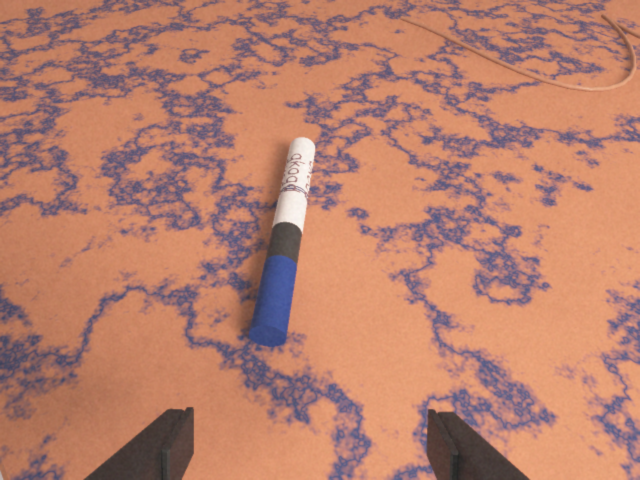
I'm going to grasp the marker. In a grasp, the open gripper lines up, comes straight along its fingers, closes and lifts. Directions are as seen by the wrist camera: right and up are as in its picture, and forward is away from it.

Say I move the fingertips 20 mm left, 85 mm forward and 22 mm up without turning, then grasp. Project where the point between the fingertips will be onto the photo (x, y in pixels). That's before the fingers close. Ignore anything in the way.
(270, 305)

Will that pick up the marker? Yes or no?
Yes
